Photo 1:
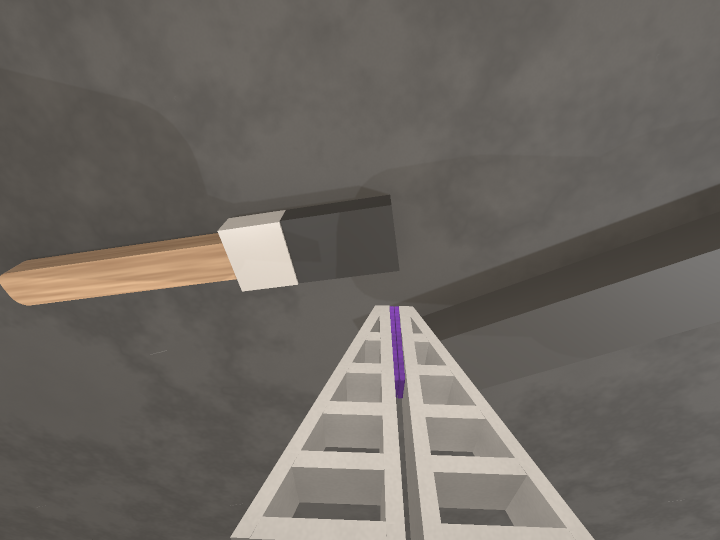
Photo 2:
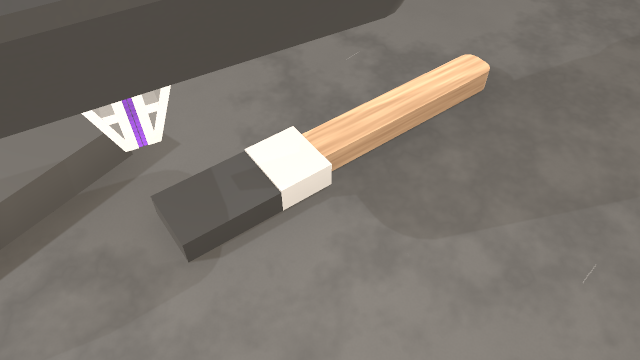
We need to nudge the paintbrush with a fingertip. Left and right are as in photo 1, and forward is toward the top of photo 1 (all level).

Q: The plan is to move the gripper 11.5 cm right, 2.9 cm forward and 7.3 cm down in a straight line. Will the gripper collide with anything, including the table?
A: Yes.
